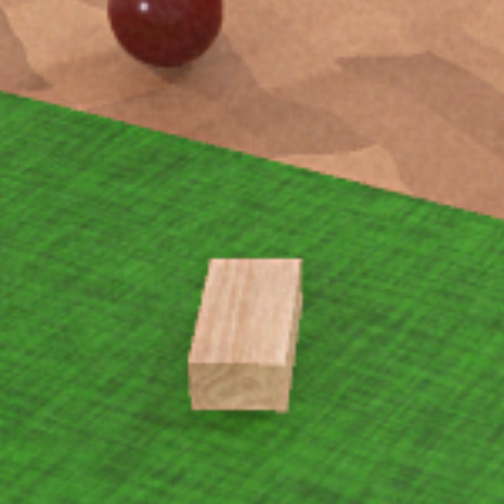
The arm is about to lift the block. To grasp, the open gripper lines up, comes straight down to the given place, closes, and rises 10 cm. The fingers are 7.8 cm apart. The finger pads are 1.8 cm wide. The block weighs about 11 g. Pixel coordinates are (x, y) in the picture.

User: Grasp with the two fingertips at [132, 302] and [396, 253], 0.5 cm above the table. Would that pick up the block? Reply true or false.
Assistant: false
